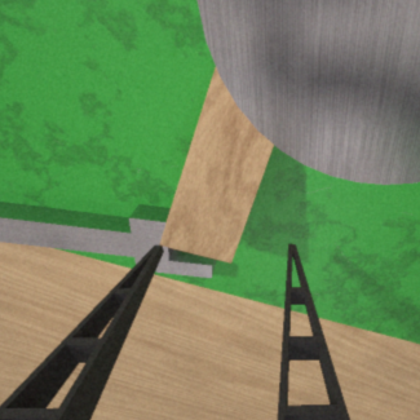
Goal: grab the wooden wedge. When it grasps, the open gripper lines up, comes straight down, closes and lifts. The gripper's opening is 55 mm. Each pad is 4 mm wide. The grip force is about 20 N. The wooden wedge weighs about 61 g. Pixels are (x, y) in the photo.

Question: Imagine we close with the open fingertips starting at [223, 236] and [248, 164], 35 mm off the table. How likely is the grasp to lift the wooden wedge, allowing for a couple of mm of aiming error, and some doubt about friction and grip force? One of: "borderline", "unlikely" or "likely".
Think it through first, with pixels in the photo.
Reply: Way in: a finger hits the wooden wedge at [217, 242].
Answer: unlikely
